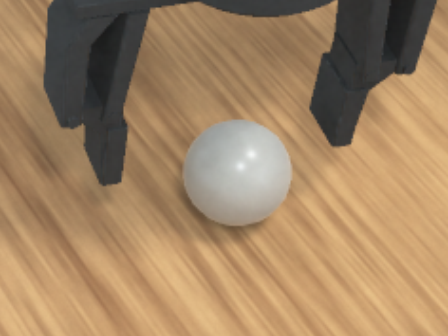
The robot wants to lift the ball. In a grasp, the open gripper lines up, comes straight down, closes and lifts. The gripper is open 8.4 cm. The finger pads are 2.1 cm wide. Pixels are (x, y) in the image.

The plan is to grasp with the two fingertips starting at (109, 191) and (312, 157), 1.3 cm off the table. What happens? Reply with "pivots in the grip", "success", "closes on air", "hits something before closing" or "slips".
success
